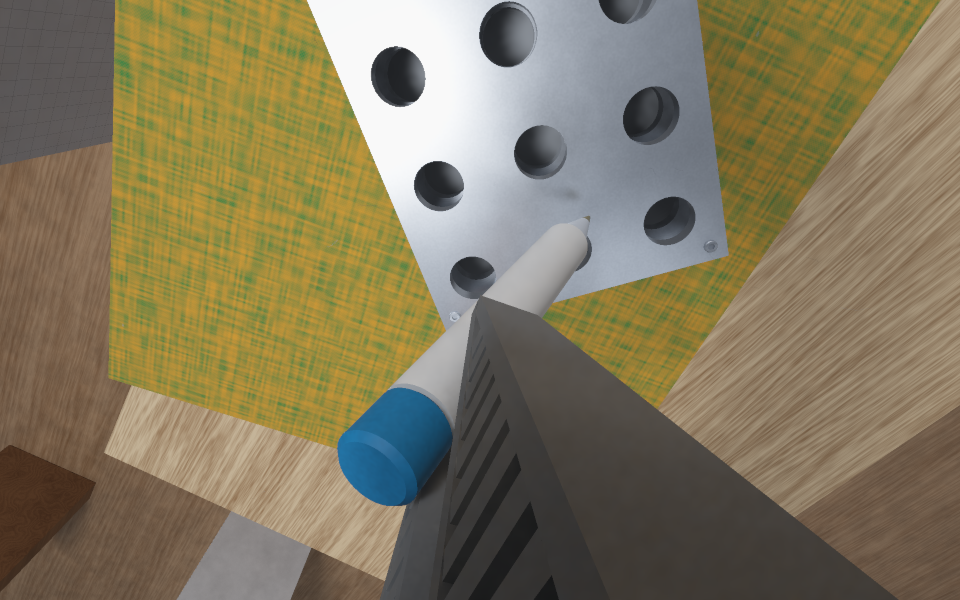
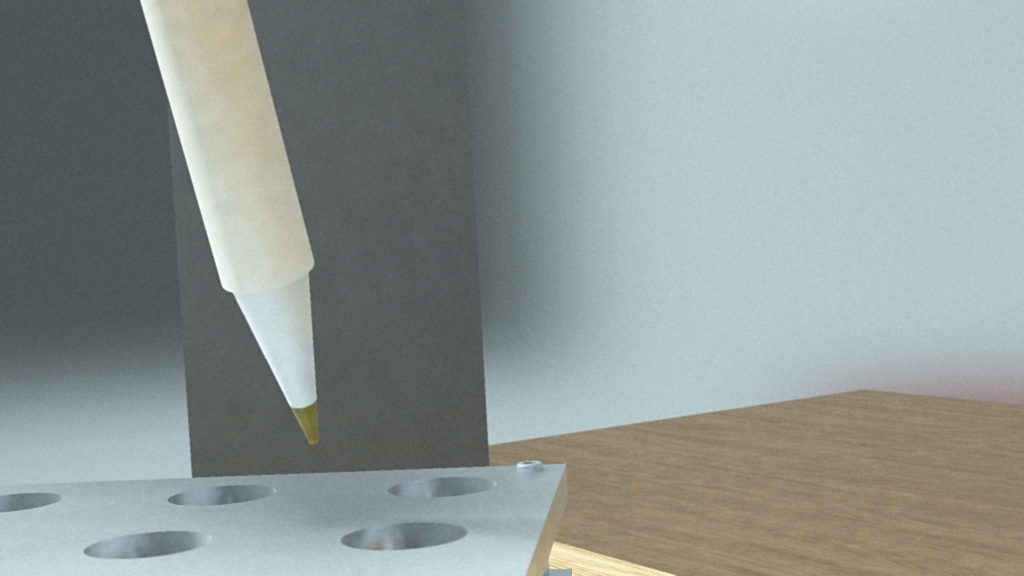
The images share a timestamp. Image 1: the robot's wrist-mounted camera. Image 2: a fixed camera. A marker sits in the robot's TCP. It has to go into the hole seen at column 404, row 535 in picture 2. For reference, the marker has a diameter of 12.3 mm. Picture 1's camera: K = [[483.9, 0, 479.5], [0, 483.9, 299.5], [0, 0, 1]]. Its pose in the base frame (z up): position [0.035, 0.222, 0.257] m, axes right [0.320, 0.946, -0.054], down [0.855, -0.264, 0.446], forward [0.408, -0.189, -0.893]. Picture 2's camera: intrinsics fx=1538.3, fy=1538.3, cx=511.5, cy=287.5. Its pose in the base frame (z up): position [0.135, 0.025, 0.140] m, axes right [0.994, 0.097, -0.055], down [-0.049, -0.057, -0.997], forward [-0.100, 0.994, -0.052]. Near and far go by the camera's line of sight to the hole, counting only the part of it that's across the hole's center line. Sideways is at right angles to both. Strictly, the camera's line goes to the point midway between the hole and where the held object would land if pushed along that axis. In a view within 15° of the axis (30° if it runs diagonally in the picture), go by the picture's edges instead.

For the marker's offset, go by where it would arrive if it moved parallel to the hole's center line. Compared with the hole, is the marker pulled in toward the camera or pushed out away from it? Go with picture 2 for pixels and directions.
Pushed out
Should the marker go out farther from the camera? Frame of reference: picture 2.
No
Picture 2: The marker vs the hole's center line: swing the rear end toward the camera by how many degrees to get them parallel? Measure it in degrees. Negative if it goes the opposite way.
-20
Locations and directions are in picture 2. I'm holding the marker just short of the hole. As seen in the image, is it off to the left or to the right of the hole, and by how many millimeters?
To the left, 11.3 mm
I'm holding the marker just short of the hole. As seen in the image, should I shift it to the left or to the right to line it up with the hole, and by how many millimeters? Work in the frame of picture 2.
To the right, 11.3 mm
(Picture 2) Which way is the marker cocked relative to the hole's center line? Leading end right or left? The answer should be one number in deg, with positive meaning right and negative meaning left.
10
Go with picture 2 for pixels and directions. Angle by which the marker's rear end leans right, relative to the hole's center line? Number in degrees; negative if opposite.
-10
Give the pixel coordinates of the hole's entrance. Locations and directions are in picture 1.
(567, 250)
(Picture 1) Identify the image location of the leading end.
(588, 217)
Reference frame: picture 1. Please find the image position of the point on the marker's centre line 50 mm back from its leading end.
(535, 280)
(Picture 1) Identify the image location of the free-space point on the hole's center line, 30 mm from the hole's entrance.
(578, 287)
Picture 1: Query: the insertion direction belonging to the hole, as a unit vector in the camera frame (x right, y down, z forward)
[0.05, -0.45, 0.89]
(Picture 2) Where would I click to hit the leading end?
(314, 442)
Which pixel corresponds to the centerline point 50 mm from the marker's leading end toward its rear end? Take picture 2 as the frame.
(220, 98)
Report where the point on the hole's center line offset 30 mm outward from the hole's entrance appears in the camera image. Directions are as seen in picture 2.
(391, 309)
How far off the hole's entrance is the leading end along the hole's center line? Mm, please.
11.6 mm
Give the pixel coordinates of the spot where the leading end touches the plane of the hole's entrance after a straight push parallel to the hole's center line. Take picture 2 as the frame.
(319, 525)
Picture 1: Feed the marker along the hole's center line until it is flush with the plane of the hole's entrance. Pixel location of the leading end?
(583, 207)
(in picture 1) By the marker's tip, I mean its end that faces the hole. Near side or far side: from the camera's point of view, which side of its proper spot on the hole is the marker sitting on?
Near side
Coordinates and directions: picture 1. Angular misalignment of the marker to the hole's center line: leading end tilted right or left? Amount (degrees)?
right, 21°
